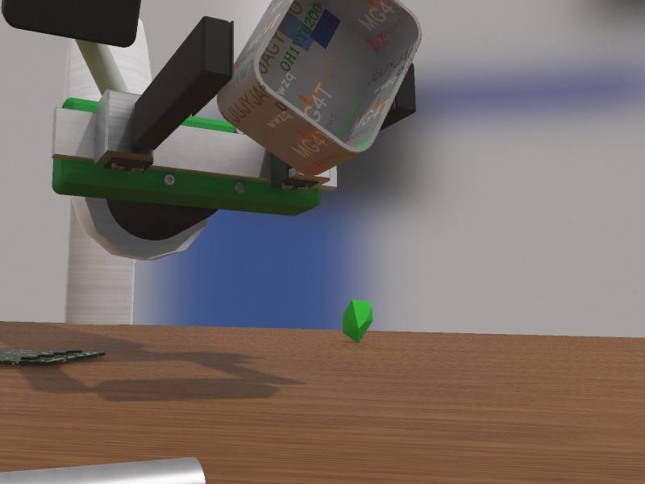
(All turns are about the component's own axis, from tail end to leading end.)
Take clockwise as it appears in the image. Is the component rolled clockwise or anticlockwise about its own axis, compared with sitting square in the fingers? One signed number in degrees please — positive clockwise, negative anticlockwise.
28

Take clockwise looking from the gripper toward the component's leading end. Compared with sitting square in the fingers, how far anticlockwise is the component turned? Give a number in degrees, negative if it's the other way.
28

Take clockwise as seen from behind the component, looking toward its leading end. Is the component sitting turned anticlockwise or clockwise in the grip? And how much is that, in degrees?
anticlockwise, 28°

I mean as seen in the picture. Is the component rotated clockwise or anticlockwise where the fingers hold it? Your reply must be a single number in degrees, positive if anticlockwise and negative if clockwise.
-28
